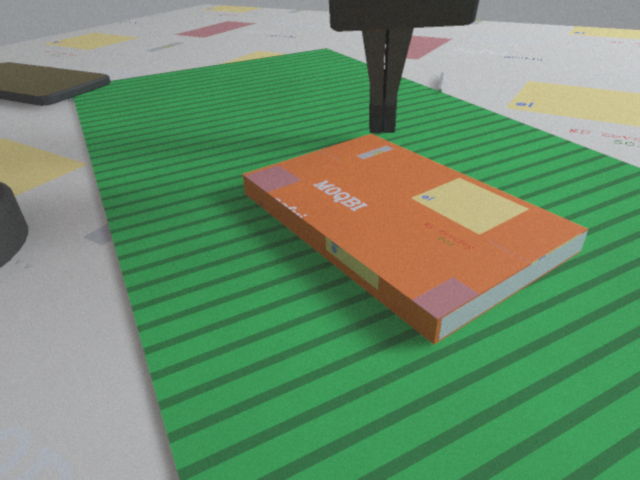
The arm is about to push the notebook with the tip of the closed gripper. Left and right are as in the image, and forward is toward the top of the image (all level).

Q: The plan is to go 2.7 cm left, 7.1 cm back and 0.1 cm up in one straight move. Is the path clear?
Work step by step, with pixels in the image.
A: Path of the gripper's tip: [381, 128] to [346, 176]
Height above the table: 0.7 cm to 0.9 cm
After 1.3 cm, a finger hits the notebook at [371, 134].
Answer: No.
